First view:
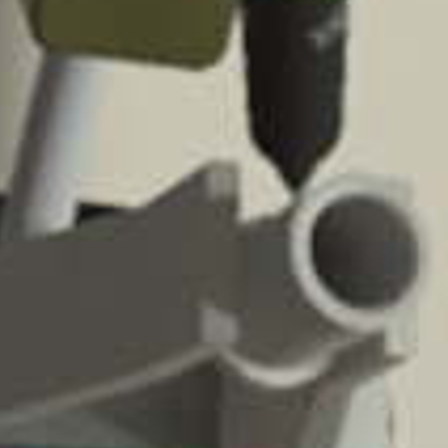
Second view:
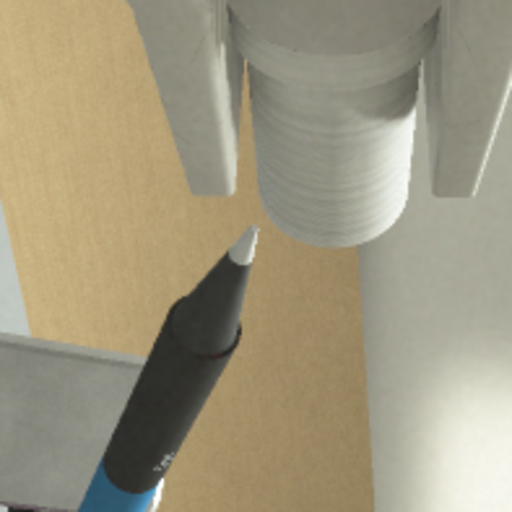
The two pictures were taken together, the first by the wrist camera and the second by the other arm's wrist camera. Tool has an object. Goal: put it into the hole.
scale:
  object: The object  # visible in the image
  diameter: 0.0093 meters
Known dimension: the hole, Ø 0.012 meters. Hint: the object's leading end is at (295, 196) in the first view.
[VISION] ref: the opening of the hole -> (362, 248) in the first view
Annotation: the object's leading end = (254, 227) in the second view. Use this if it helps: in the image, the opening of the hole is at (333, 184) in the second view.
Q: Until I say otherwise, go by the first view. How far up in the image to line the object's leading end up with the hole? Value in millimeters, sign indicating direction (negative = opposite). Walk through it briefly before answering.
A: Leading end at (295, 196), hole at (362, 248)
Gap along the axis ≈ 2.5 mm
Pushed straight in, it lands at (287, 202)
Its miss has a component of 39.5 px up in the image
Scale that way ≈ 9.65 px/mm
Offset = 39.5 / 9.65 = 4.1 mm
Answer: -4.1
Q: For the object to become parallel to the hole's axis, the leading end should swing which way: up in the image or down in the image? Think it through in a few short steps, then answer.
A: Leading end at (295, 196)
30 mm back along its center line: (294, 80)
If it were straight, that would be at (409, 116)
The difference has a component of 30.9 px up in the image
At about 10.8 px/mm, that's 30.9 / 10.8 = 2.9 mm
Its tail end leans asin(2.9 / 30) = 6° that way, so its leading end points down in the image
Answer: up
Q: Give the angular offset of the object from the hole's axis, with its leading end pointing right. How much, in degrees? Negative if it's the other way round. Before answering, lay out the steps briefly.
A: Leading end at (295, 196)
30 mm back along its center line: (294, 80)
If it were straight, that would be at (409, 116)
The difference has a component of 106.2 px left
At about 10.19 px/mm, that's 106.2 / 10.19 = 10.4 mm
Its tail end leans asin(10.4 / 30) = 20° that way, so its leading end points right
Answer: 20
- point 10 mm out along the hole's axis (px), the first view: (399, 227)
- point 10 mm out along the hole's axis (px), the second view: (332, 234)
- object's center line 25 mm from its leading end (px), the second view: (193, 346)
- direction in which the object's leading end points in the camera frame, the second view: [0.35, -0.65, -0.67]
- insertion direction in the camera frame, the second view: [0.00, -0.62, -0.78]
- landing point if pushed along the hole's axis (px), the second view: (252, 214)
